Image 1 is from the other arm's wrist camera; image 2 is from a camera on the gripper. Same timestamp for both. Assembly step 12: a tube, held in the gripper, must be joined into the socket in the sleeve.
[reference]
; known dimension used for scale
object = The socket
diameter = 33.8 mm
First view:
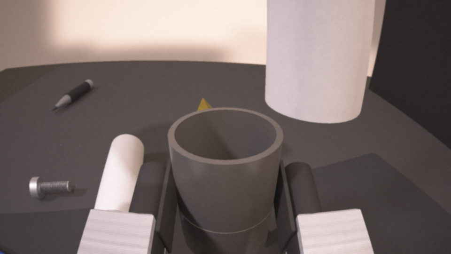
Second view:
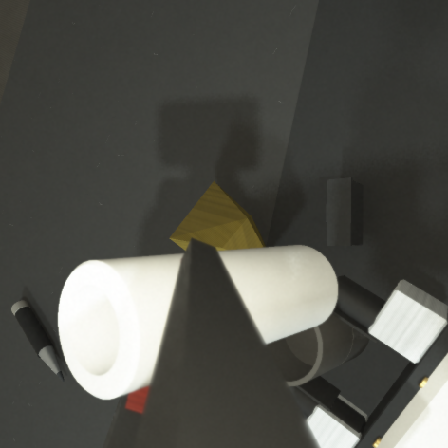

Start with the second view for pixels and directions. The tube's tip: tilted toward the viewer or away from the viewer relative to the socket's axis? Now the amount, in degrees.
1 degree toward
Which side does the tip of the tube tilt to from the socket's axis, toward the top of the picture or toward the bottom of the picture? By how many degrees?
1 degree up
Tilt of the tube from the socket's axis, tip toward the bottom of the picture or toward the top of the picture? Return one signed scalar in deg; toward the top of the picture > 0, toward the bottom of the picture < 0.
1
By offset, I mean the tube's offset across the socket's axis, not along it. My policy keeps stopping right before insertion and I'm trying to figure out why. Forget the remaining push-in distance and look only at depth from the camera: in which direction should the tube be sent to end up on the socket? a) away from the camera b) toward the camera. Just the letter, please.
a
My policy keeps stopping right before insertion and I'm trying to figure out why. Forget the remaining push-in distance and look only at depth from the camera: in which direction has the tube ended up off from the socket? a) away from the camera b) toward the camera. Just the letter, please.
b
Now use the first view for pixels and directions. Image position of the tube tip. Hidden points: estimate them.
(313, 100)
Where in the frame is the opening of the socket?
(225, 130)
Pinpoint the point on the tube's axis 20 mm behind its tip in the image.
(318, 40)
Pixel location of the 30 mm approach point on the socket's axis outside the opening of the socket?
(225, 37)
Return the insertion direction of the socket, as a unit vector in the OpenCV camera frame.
[0.00, 0.88, 0.47]
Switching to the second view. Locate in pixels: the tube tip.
(299, 286)
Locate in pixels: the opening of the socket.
(282, 341)
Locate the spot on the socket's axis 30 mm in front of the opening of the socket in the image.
(239, 355)
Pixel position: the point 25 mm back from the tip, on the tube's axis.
(262, 294)
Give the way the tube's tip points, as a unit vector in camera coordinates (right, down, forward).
[0.66, -0.02, 0.75]
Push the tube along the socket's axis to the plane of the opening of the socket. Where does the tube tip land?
(312, 284)
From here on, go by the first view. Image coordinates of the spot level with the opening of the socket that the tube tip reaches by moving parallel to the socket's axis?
(308, 128)
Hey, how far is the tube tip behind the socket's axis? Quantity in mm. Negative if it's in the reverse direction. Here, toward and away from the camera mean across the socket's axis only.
7.0
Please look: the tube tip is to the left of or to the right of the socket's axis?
right
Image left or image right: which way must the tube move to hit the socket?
Image left
